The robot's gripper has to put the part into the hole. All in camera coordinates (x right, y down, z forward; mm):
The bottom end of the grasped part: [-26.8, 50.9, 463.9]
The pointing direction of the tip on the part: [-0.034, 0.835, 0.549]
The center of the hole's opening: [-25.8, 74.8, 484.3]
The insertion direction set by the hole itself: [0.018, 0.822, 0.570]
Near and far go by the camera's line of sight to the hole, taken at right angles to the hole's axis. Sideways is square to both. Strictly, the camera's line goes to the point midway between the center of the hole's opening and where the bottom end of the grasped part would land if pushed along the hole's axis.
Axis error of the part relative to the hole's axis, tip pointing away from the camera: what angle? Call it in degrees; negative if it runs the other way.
-1
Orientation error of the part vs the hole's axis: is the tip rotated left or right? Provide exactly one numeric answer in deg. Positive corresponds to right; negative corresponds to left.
-3
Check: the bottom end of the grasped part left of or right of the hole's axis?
Left
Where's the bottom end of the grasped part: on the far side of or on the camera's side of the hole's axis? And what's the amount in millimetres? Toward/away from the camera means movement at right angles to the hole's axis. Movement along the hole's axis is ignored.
Camera's side, 3.1 mm
